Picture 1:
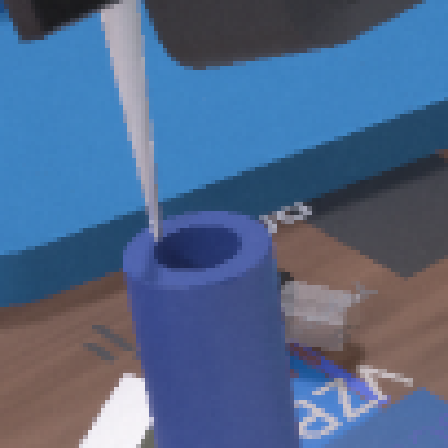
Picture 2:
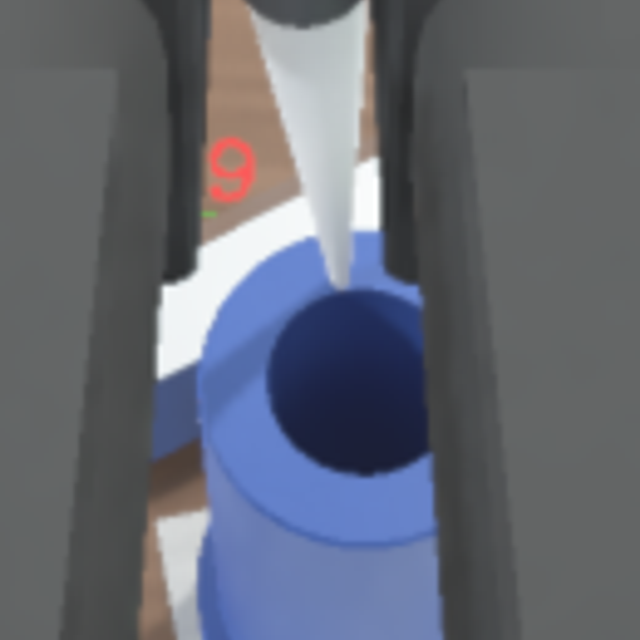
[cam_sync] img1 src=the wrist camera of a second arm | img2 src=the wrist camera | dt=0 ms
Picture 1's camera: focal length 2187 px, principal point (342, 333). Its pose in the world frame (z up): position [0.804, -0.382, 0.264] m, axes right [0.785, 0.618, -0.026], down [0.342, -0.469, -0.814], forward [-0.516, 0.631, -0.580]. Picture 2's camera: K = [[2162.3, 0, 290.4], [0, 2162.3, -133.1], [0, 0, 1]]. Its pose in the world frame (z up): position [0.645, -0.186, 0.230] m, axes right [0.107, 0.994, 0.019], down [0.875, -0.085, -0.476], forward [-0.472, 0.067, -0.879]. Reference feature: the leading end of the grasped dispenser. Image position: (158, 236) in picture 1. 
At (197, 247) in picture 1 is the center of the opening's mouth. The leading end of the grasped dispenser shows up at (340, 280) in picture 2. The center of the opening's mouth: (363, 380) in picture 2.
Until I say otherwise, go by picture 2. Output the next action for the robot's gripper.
Swing the grasped dispenser's rear end 3° right and 4° away from the camera, pivoting on its tip. Shift the grasped dispenser 7.4 mm towards the camera. Then slide it straight in.
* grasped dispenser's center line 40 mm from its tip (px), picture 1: (120, 16)
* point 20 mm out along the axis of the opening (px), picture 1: (179, 134)
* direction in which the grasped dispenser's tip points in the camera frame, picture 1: [0.09, 0.78, 0.61]
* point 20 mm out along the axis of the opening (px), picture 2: (372, 269)
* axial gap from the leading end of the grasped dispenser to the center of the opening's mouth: 0.2 mm
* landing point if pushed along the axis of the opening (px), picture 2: (340, 281)
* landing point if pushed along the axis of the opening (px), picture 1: (158, 238)
